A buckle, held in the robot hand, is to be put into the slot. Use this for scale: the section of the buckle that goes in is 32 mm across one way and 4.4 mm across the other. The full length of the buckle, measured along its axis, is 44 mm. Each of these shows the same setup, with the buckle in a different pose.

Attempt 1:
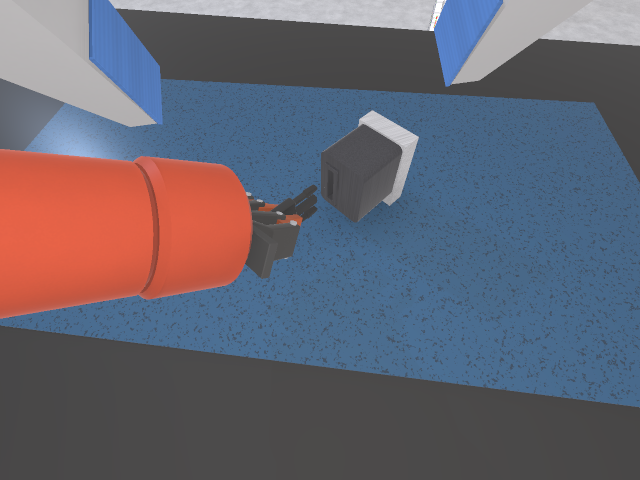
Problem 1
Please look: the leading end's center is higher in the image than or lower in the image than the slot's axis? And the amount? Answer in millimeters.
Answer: 0.5 mm lower

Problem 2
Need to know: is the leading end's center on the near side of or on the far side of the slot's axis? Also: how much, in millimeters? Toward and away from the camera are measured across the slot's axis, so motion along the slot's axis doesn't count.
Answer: 0.4 mm to the near side

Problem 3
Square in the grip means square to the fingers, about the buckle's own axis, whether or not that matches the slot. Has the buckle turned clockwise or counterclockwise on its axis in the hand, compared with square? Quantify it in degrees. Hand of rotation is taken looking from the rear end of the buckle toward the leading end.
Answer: 16° clockwise

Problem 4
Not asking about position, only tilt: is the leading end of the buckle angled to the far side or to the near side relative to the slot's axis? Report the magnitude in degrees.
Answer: 0°
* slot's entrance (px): (330, 185)
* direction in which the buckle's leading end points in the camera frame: [0.73, -0.57, 0.38]

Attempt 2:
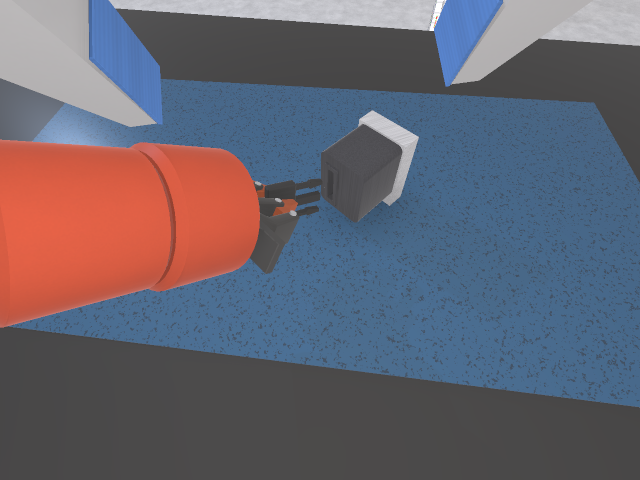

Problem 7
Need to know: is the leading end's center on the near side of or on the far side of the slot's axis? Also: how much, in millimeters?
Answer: 2.0 mm to the near side

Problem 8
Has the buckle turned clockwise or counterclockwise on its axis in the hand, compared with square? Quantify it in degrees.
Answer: 4° counterclockwise
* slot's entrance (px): (330, 185)
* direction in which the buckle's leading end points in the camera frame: [0.88, -0.24, 0.40]

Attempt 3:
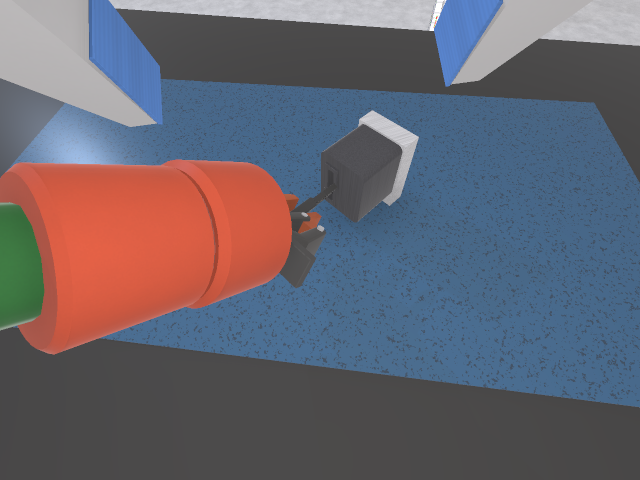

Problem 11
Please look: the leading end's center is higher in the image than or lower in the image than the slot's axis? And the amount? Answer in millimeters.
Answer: 3.0 mm lower

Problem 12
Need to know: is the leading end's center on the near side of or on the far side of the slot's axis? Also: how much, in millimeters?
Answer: 4.1 mm to the near side

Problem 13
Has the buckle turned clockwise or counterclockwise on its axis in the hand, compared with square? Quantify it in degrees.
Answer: 27° clockwise

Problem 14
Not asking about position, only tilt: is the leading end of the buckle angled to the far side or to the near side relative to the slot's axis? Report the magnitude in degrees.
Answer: 1° to the near side
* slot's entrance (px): (330, 185)
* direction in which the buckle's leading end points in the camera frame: [0.74, -0.57, 0.36]

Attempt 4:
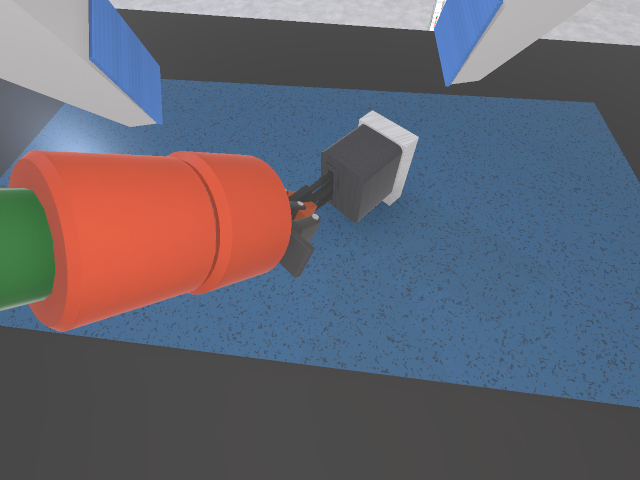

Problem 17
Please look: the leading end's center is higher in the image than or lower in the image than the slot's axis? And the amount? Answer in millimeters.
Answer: 0.0 mm

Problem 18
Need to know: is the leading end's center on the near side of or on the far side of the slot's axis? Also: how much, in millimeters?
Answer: 0.0 mm

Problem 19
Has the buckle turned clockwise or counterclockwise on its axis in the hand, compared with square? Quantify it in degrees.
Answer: 0°

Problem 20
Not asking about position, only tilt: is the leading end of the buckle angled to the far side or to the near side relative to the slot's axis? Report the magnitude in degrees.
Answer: 0°
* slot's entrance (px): (330, 185)
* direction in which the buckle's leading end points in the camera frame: [0.72, -0.58, 0.38]

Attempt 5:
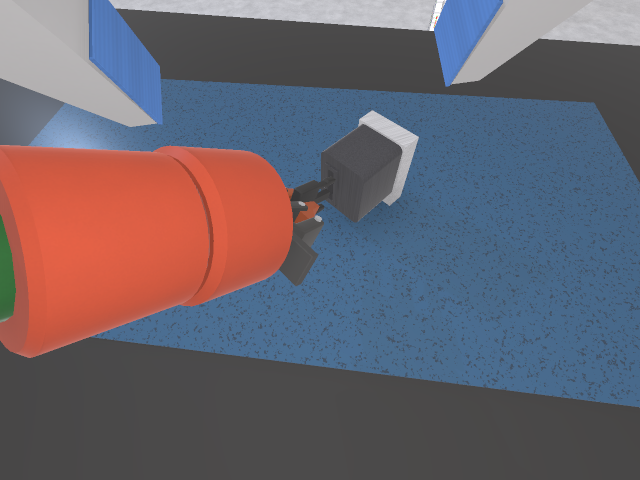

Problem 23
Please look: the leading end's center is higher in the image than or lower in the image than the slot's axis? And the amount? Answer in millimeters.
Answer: 3.2 mm lower

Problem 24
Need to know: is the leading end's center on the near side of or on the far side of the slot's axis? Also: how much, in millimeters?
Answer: 4.3 mm to the near side

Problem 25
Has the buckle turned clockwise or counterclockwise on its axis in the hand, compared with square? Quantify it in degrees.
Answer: 1° counterclockwise

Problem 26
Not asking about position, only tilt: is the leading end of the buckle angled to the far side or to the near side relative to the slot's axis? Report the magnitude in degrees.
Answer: 24° to the far side
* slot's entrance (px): (330, 185)
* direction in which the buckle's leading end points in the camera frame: [0.60, -0.34, 0.73]
